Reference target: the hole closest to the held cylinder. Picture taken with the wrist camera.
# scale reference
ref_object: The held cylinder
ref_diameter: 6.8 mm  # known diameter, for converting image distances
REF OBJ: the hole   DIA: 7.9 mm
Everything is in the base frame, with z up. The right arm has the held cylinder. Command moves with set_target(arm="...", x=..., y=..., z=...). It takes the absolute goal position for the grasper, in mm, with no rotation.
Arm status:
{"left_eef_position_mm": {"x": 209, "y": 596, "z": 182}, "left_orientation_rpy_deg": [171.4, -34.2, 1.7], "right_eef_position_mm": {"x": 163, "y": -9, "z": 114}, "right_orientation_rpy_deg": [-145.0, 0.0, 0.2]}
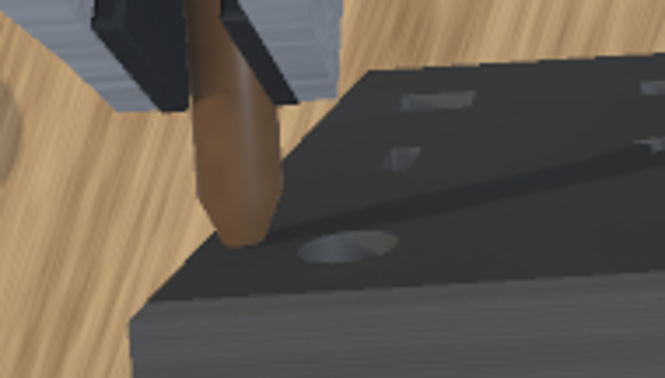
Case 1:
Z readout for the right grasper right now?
114 mm
